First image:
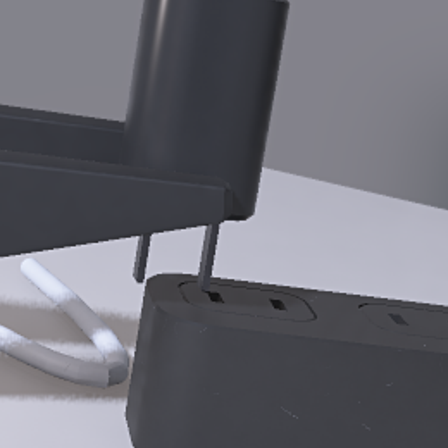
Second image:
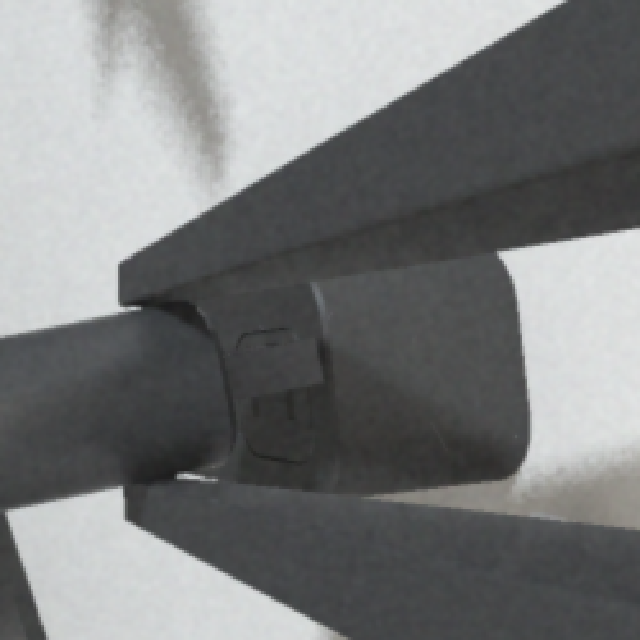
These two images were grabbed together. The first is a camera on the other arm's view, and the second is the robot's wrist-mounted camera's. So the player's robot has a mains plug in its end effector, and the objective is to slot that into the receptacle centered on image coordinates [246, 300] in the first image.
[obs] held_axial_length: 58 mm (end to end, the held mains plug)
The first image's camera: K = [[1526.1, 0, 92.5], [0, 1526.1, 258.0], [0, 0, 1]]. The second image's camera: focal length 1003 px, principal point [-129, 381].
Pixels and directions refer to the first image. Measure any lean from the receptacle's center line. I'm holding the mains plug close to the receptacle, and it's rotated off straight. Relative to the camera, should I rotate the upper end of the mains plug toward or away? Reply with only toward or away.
toward

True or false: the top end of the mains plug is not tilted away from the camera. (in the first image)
False

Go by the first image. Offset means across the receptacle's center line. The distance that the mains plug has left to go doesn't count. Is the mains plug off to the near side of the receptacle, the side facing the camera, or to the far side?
near
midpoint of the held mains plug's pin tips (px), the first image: [170, 285]
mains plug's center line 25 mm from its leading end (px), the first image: [190, 157]
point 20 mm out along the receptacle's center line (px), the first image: [263, 203]
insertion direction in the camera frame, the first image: [-0.14, 0.96, 0.24]
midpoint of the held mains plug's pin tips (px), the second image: [298, 361]
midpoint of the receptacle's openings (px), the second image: [271, 395]
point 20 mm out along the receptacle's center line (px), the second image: [150, 409]
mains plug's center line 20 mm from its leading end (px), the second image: [165, 388]
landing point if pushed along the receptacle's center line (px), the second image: [316, 358]
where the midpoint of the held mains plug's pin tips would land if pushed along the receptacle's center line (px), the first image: [168, 298]

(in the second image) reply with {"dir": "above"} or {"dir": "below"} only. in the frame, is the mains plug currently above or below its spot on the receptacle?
{"dir": "above"}

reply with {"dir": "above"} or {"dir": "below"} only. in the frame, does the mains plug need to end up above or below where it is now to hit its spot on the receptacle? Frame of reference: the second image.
{"dir": "below"}

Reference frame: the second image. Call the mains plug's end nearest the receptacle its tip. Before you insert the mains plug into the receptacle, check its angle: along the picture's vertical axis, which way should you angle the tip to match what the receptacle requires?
Down

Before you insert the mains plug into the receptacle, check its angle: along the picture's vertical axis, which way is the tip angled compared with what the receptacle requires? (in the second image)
Up
